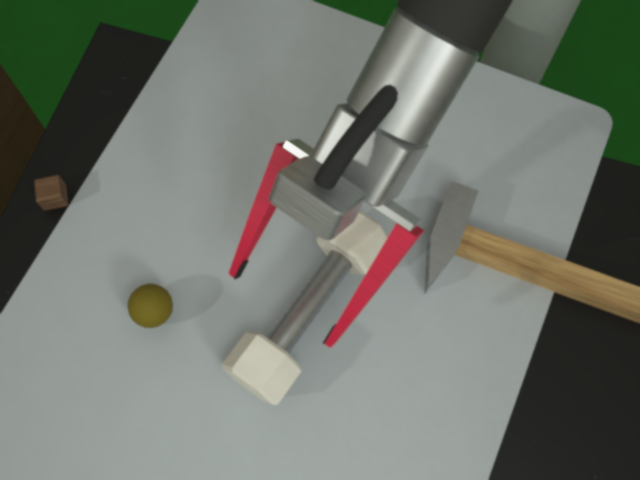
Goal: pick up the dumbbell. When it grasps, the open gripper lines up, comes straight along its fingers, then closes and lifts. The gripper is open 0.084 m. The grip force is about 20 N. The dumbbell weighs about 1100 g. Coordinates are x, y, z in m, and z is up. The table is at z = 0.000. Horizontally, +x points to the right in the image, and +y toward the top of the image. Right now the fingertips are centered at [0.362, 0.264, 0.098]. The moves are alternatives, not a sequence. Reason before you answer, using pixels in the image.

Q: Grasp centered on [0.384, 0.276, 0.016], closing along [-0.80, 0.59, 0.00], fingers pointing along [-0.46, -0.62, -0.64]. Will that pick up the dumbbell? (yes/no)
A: Open fingertips: [272, 294] and [349, 349]
Their height above the table: 0.016 m
Way in: clear.
The fingers overlap it by 0.037 m from their tips.
Width at the pads: 0.024 m
Once gripped, the pads press on it head-on.
Weight: about 1100 g
Center of mass: [309, 302]
The pads can hold that.
Answer: yes

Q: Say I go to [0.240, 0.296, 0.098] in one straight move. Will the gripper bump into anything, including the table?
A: Path of the gripper's tip: [280, 309] to [126, 270]
Height above the table: 0.098 m to 0.098 m
Nothing is in the way.
Answer: No.

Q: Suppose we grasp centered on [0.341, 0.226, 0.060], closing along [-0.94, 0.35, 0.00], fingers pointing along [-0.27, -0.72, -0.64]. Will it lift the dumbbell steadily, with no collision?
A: Open fingertips: [207, 349] and [305, 386]
Their height above the table: 0.060 m
Way in: clear.
Between the pads: nothing. They close 0.007 m to the side of it.
Answer: No

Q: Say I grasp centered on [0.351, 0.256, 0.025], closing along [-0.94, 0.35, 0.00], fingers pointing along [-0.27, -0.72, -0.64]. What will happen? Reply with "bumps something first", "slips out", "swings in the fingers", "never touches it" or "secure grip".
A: Open fingertips: [226, 324] and [317, 358]
Their height above the table: 0.025 m
Way in: clear.
The fingers overlap it by 0.024 m from their tips.
They meet a corner or a slope.
That's too steep for friction to hold.
Answer: slips out

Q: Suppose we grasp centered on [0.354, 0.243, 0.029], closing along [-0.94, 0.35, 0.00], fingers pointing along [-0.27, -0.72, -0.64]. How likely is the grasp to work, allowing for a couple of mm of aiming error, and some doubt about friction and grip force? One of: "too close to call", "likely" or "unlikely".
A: Open fingertips: [229, 339] and [321, 373]
Their height above the table: 0.029 m
Way in: clear.
The fingers overlap it by 0.018 m from their tips.
They meet a corner or a slope.
That's too steep for friction to hold.
Answer: unlikely
